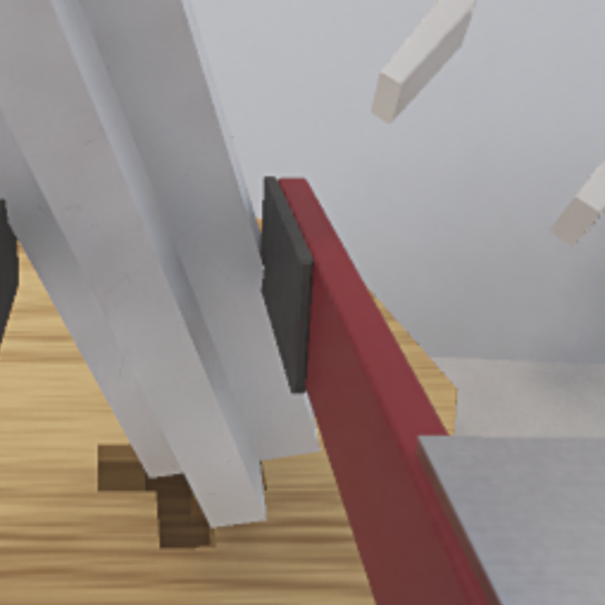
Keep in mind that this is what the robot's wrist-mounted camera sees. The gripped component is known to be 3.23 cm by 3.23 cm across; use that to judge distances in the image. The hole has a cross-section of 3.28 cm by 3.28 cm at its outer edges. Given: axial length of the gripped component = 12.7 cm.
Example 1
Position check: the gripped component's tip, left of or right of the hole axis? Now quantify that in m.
0.0086 m right
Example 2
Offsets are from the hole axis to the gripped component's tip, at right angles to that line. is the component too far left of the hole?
no
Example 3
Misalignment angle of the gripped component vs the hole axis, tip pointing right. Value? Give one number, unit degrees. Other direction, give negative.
19
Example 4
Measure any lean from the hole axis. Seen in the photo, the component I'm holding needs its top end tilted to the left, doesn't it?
No
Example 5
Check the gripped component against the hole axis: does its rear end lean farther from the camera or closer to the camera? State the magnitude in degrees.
6° closer
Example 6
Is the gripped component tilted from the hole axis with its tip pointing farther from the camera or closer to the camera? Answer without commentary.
Farther
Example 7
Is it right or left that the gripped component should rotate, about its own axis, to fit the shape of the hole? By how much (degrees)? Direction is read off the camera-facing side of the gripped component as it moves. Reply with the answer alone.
3° right
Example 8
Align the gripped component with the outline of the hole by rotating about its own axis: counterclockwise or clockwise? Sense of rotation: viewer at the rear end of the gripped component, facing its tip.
Counterclockwise
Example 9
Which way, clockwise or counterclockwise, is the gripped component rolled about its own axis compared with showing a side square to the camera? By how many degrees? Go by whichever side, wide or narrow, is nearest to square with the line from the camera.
16° clockwise
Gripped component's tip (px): (231, 440)
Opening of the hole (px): (180, 466)
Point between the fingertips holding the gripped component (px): (139, 230)
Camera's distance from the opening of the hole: 18.4 cm
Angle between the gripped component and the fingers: 68°
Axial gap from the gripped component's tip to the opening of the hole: 0.0101 m
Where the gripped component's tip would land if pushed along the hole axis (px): (224, 470)
